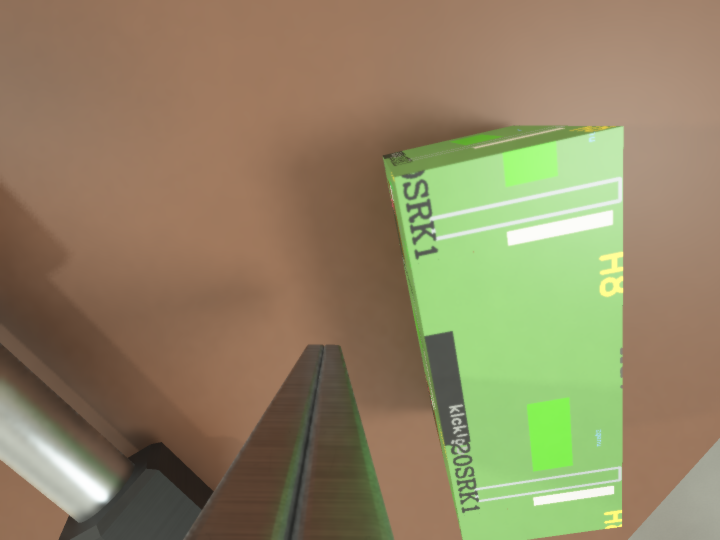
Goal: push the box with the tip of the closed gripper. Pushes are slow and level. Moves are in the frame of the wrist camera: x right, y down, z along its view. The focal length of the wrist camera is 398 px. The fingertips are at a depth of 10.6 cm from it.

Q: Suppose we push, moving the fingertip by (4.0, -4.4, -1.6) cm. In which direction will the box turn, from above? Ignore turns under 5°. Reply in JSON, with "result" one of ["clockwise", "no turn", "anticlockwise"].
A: {"result": "clockwise"}

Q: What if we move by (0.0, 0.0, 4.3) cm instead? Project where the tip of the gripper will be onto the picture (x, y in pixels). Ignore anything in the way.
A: (334, 331)

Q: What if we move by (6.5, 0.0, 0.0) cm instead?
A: (569, 356)
